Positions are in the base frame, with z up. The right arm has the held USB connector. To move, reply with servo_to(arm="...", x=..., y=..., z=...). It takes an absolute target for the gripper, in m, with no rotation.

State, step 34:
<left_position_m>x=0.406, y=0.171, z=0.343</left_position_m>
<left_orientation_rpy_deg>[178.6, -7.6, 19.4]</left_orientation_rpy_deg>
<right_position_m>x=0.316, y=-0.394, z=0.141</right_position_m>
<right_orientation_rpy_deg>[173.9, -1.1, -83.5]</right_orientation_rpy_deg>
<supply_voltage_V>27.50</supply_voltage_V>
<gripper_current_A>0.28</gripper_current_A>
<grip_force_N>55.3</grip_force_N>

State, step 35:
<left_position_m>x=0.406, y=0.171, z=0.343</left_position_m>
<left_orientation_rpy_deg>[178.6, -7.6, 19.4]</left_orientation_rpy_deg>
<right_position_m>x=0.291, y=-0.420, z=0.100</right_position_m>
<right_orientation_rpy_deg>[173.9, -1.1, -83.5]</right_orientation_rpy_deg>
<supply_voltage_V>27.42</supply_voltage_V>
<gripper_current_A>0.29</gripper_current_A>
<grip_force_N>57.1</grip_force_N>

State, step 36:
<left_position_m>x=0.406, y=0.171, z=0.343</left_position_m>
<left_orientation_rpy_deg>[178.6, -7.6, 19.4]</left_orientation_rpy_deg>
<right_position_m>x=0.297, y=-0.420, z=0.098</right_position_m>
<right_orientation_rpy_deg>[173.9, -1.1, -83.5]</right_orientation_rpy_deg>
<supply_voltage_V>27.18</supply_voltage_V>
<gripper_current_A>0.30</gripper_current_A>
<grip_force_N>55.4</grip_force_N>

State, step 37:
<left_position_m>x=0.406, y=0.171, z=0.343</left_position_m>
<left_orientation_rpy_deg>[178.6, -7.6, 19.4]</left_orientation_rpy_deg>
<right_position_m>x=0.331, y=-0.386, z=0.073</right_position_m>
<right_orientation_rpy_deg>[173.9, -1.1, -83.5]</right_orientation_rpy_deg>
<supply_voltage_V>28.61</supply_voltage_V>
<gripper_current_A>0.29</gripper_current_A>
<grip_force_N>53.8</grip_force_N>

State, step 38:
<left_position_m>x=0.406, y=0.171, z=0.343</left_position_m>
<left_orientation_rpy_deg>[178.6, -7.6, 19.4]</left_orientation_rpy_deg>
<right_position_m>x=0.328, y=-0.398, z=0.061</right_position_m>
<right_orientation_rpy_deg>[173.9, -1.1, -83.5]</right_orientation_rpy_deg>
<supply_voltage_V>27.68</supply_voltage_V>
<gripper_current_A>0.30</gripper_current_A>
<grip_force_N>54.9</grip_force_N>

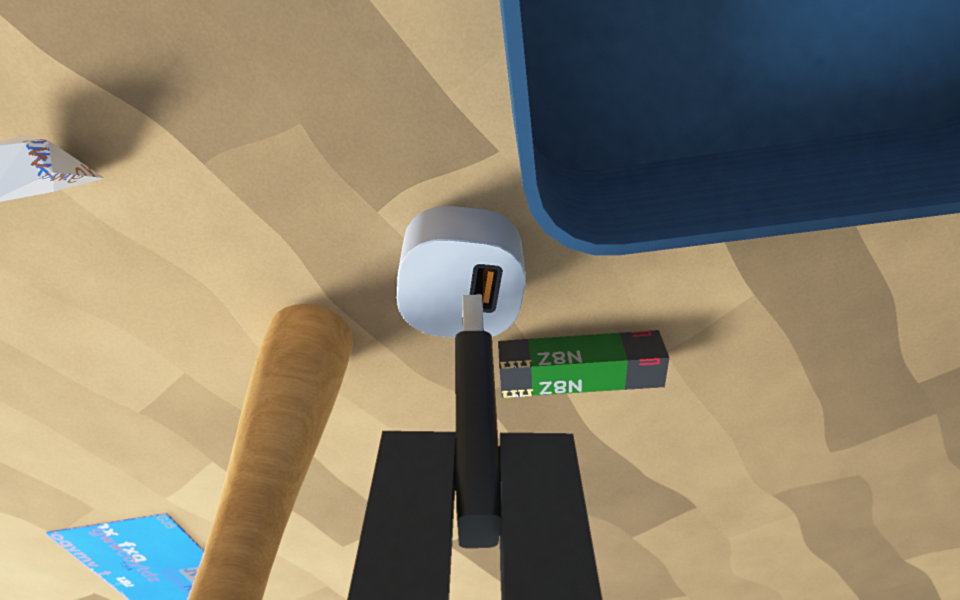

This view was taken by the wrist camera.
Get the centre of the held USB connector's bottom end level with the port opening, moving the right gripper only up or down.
servo_to(arm="right", x=0.328, y=-0.398, z=0.052)
